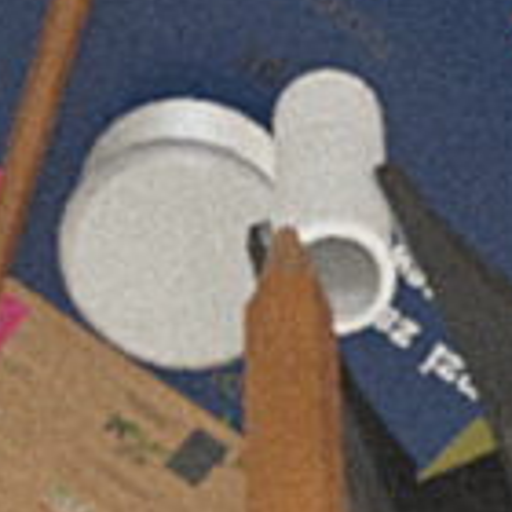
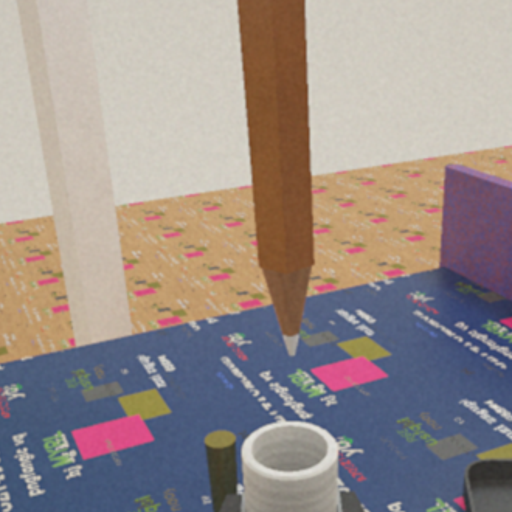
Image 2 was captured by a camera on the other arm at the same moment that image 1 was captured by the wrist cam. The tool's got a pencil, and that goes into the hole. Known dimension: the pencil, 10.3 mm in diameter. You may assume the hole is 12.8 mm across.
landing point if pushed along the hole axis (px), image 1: [286, 180]

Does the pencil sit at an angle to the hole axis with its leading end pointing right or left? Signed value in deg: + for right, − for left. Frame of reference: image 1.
-0.9

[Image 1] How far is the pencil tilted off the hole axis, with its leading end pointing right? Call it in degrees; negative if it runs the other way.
-0.9
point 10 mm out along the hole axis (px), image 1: [335, 319]
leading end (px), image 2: [292, 354]

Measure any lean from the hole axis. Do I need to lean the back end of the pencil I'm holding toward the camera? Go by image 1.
Yes.

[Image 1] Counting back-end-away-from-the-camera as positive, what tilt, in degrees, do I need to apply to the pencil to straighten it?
-5.9 degrees
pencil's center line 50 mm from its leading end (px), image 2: [274, 59]
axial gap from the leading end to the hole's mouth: 9.2 mm

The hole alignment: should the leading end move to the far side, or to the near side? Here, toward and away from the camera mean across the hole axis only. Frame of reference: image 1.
far side

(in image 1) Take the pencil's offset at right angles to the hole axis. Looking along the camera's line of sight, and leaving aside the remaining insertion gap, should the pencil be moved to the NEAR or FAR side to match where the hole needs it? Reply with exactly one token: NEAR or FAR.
FAR
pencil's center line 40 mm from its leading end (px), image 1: [292, 424]
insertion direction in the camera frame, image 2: [0.02, 0.87, 0.49]
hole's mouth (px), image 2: [289, 447]
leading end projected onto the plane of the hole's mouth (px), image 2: [293, 398]
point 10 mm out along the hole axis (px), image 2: [288, 396]
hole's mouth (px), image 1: [333, 280]
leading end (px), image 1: [286, 214]
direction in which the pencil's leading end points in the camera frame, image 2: [0.05, 0.82, 0.57]
